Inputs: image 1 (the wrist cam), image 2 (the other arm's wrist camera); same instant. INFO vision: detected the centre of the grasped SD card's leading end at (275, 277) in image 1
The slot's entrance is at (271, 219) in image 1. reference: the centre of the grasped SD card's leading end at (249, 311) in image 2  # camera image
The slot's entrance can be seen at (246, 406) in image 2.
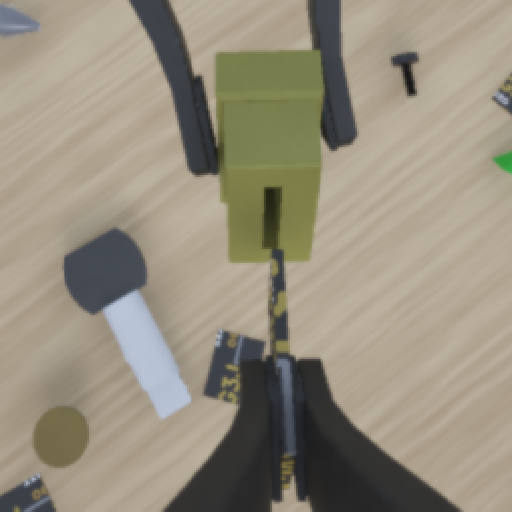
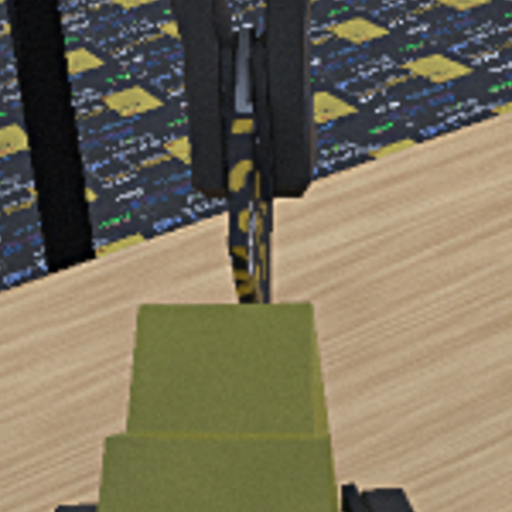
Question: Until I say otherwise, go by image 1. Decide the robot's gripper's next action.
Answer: It's lined up and straight, so slide it straight in.
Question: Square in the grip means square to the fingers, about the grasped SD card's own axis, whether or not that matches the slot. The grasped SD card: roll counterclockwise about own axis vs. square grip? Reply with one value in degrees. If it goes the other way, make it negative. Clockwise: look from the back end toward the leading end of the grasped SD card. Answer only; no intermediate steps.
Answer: 0
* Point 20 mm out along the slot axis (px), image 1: (277, 325)
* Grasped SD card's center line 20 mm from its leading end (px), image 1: (281, 393)
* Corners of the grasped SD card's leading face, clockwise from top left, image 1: (270, 248), (283, 248), (278, 303), (267, 303)
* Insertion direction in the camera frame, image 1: [-0.02, -0.78, 0.63]
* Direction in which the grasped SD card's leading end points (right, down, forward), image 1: [-0.02, -0.78, 0.63]
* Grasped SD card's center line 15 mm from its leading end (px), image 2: (252, 201)
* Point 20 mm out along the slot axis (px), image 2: (251, 246)
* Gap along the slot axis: 11.4 mm
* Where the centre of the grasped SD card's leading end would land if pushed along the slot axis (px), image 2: (246, 406)
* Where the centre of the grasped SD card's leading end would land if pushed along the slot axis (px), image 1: (271, 219)
